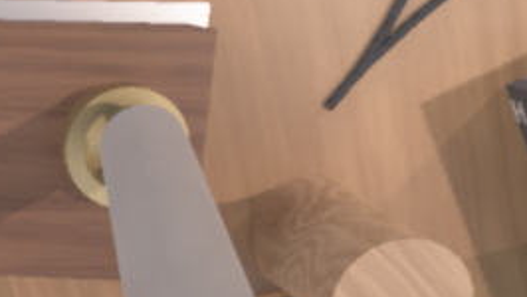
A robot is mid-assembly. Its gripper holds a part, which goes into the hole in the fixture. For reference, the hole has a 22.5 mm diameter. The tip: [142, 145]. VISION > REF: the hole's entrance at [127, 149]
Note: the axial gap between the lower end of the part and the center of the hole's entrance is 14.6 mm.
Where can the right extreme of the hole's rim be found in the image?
[171, 149]

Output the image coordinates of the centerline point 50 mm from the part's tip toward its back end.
[167, 232]

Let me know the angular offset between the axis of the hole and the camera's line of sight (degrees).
13°

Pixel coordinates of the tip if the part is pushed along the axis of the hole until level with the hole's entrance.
[133, 136]

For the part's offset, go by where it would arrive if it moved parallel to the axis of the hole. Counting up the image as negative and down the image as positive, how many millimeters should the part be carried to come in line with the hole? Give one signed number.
+3.4 mm

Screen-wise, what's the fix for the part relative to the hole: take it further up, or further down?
Take it further down on the screen.

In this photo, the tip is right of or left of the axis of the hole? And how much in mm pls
right, 1.2 mm

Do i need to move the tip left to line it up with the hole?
yes

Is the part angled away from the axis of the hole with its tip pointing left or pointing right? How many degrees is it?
right, 3°

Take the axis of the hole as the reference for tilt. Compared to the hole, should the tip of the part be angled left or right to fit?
Left.

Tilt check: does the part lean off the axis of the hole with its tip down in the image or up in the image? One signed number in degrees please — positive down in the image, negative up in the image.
-10

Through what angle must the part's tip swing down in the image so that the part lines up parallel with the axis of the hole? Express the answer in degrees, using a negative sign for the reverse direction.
10
